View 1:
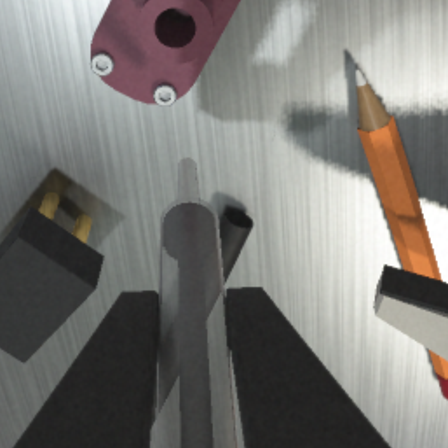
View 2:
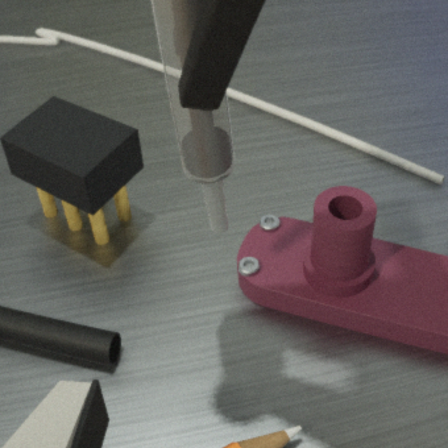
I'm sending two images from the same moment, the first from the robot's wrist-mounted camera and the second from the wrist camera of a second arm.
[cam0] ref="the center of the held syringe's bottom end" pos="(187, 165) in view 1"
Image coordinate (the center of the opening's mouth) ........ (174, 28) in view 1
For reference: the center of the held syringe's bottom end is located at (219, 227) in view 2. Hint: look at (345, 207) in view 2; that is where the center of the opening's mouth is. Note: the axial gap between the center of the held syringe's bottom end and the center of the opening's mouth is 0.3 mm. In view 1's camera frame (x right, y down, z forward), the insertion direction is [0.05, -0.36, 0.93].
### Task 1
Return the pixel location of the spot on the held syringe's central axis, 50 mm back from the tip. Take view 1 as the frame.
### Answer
(192, 307)
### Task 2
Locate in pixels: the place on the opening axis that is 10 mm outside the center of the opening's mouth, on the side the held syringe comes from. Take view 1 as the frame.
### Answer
(172, 42)
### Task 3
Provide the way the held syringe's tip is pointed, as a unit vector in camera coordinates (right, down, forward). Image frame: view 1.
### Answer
[-0.01, -0.41, 0.91]
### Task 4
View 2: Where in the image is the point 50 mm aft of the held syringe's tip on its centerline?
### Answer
(194, 70)
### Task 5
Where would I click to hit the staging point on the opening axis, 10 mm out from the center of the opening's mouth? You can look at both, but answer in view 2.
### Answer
(348, 179)
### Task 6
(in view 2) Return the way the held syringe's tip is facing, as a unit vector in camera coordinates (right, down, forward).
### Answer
[0.00, 0.65, 0.76]
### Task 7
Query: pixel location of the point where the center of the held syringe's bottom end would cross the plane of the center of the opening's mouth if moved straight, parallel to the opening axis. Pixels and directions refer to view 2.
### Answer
(219, 227)
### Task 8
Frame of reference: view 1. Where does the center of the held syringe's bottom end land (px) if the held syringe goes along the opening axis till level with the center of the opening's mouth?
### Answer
(187, 165)
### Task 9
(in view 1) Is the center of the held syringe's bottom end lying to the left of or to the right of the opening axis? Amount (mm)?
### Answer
Right, 6.9 mm
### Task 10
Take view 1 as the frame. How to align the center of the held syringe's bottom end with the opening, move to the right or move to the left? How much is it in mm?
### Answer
Left, 6.9 mm
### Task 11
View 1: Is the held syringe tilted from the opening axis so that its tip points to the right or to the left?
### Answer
Left
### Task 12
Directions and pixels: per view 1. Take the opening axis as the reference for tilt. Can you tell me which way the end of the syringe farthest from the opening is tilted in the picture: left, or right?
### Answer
Right
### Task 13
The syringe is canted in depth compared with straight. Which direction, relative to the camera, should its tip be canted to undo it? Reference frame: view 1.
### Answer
Away from the camera
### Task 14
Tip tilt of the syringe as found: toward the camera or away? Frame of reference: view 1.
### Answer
As found, the tip is tilted 3° toward the camera.
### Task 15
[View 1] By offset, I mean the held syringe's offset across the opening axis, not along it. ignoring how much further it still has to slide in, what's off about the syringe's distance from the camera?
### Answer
it's too far
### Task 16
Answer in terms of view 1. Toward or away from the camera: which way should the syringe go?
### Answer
Toward the camera
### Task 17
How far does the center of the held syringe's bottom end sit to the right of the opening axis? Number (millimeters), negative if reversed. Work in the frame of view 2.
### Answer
-32.7
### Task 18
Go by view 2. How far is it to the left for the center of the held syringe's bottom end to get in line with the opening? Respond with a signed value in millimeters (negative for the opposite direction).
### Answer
-32.7
